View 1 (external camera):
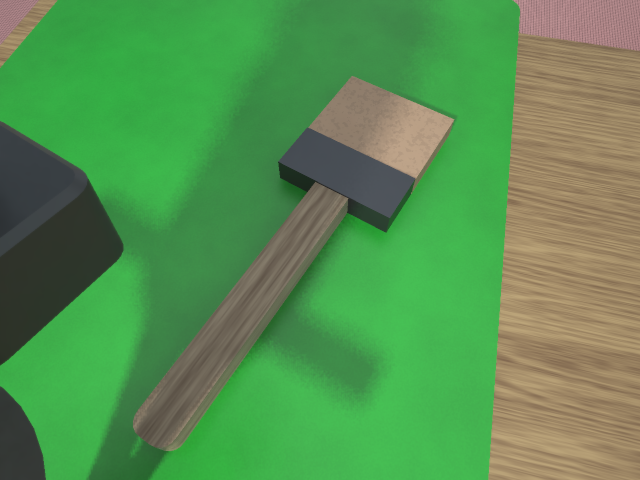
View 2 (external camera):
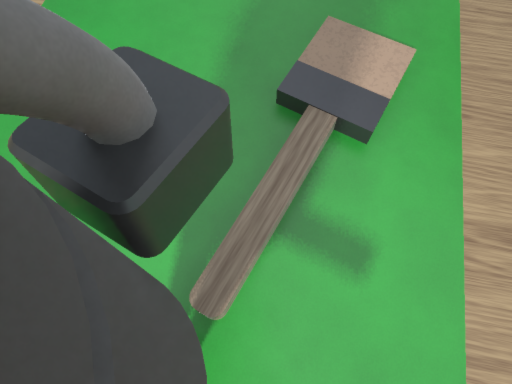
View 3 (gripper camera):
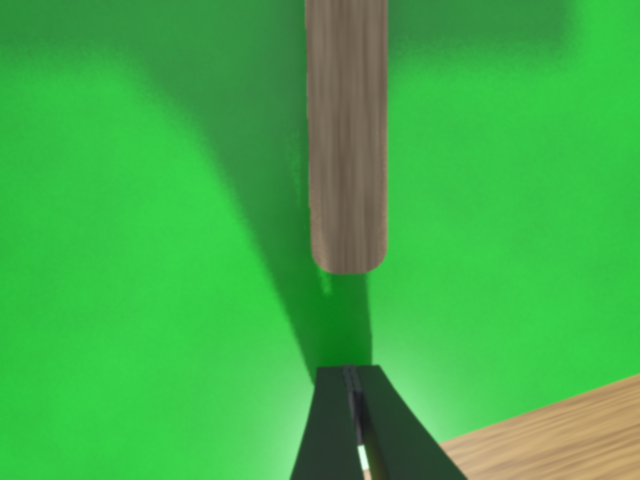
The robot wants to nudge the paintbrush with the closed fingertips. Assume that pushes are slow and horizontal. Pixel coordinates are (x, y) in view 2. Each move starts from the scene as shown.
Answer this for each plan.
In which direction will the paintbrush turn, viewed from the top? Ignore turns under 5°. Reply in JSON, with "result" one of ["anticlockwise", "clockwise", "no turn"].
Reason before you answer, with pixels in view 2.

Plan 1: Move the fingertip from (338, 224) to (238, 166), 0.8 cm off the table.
Center of mass: (320, 118)
Looking along the push, its line passes 5.3 cm left of the center of mass.
Pushing on the left turns it clockwise.
Answer: {"result": "clockwise"}

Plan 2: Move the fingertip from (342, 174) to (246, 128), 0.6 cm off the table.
Center of mass: (320, 118)
Looking along the push, its line passes 2.7 cm left of the center of mass.
Pushing on the left turns it clockwise.
Answer: {"result": "clockwise"}

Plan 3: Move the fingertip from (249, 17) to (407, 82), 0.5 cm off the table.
Center of mass: (320, 118)
Looking along the push, its line passes 5.2 cm left of the center of mass.
Pushing on the left turns it clockwise.
Answer: {"result": "clockwise"}

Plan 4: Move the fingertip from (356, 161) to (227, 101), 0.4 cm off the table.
Center of mass: (320, 118)
Looking along the push, its line passes 1.5 cm left of the center of mass.
Pushing on the left turns it clockwise.
Answer: {"result": "clockwise"}

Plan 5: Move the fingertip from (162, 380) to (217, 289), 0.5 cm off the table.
Center of mass: (320, 118)
The line of the push goes through the center of mass.
That leaves almost no lever to turn it.
Answer: {"result": "no turn"}
